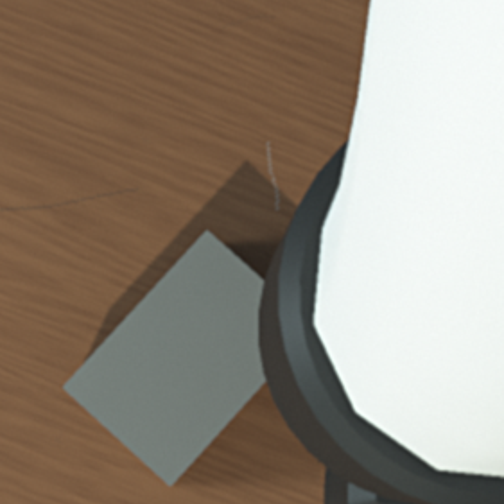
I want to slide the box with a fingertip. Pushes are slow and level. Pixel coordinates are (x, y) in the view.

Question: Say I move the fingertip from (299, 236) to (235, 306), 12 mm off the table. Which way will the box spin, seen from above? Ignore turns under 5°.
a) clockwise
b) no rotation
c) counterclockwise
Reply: b
